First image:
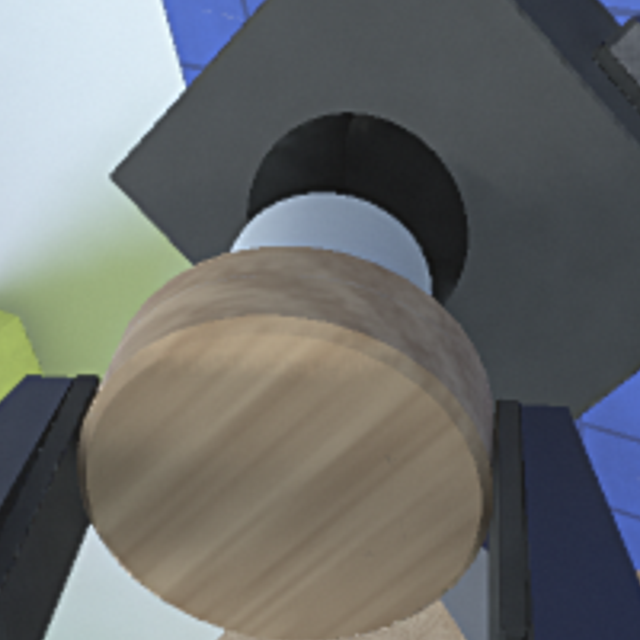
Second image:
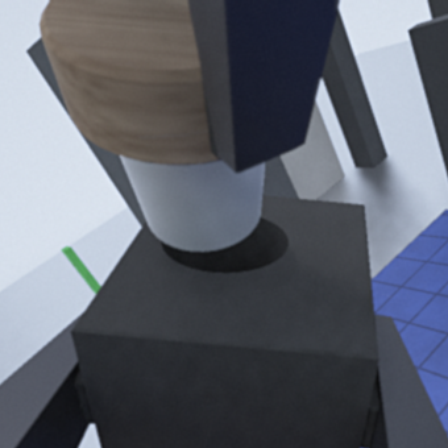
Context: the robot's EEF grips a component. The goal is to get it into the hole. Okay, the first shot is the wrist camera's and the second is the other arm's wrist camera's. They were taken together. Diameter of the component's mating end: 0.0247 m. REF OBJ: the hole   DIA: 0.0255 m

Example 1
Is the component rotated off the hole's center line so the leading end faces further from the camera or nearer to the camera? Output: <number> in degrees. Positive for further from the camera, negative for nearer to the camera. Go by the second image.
16.9

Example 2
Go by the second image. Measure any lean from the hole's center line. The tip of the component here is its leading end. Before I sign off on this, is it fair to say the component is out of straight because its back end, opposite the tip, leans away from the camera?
No

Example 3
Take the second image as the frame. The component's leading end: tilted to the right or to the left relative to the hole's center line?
Right

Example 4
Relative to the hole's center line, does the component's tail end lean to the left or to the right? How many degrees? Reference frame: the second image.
3.9 deg left

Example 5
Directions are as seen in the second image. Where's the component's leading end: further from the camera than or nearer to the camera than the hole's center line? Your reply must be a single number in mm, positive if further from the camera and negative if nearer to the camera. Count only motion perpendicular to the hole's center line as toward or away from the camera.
-2

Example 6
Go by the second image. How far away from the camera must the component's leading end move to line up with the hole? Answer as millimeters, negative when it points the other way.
2

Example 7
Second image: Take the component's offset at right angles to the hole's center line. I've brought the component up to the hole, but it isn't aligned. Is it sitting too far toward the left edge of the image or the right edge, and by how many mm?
The left edge, 4 mm

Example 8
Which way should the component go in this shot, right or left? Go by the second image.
It should go right.

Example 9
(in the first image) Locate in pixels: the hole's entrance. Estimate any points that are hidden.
(355, 230)

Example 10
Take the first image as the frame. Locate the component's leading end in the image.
(329, 286)

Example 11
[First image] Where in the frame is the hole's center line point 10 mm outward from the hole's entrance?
(326, 253)

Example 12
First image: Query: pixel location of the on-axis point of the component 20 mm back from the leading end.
(307, 392)

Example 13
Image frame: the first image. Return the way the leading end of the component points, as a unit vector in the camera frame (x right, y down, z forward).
[0.02, -0.58, 0.82]

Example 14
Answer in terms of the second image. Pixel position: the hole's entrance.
(226, 239)

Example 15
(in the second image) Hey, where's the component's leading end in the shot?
(204, 209)

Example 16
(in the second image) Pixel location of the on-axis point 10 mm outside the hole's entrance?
(225, 193)

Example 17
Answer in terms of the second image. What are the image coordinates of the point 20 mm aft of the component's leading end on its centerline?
(190, 114)

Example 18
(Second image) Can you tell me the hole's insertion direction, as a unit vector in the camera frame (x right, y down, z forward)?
[-0.07, 0.80, 0.60]

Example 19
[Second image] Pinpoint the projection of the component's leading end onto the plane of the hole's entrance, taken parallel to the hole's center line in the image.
(206, 244)

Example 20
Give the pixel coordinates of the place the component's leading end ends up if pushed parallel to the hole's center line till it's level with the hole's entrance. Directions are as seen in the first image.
(350, 267)

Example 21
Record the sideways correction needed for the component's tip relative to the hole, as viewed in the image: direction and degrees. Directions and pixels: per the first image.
Right, 11.6°

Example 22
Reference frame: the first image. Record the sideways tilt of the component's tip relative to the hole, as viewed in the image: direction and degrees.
Left, 11.6°
